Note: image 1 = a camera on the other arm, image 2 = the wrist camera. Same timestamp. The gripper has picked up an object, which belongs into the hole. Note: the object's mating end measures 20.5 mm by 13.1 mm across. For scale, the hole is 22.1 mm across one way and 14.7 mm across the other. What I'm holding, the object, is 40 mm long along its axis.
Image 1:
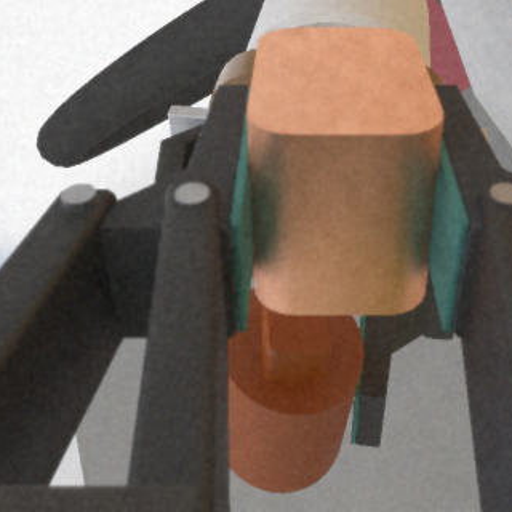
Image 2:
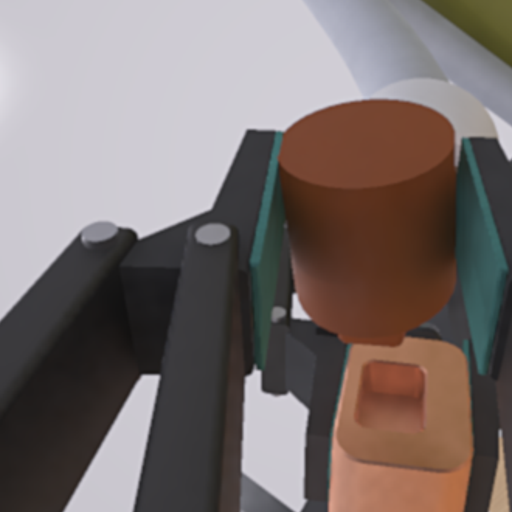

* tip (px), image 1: [297, 313]
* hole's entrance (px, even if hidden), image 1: [319, 233]
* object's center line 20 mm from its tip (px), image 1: [287, 370]
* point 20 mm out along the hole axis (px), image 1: [318, 313]
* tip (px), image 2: [378, 312]
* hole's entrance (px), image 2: [392, 393]
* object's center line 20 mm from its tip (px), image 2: [372, 231]
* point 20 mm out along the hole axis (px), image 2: [399, 319]
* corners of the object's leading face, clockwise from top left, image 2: [358, 280], [414, 284], [401, 348], [338, 342]
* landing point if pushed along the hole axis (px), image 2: [370, 406]
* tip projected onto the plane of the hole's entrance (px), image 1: [296, 219]
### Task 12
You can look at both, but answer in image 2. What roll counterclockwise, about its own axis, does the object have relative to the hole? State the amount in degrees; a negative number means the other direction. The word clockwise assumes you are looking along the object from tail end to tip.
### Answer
-5
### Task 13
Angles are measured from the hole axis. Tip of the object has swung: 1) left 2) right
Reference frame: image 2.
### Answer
2
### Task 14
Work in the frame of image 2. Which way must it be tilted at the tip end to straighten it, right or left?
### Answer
left
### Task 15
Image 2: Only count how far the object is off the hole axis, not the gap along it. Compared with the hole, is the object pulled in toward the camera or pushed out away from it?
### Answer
Pulled in
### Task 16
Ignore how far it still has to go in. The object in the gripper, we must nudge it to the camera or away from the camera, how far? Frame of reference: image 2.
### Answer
Away from the camera, 4.7 mm.
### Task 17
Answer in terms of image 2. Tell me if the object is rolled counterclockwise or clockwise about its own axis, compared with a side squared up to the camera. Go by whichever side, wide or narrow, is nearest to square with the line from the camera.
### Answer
clockwise
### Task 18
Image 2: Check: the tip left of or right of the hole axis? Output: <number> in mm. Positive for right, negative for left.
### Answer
-4.5
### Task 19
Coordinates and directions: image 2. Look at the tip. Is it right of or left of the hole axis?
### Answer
left
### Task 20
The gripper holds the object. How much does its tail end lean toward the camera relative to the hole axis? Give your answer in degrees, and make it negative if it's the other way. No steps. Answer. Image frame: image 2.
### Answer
7
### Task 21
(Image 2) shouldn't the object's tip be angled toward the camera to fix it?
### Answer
yes
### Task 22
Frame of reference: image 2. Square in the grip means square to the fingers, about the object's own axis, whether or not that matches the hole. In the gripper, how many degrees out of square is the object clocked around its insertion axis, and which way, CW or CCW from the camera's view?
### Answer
12° CW
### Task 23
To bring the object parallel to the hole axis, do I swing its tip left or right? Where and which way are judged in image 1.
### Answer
left
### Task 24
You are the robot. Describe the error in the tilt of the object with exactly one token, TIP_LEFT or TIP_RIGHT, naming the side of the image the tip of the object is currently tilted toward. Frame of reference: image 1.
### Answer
TIP_RIGHT
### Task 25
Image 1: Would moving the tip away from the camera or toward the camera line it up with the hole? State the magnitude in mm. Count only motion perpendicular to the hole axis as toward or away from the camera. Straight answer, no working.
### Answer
4.7 mm toward
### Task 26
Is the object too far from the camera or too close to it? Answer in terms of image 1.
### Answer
Too far from the camera, by 4.7 mm.
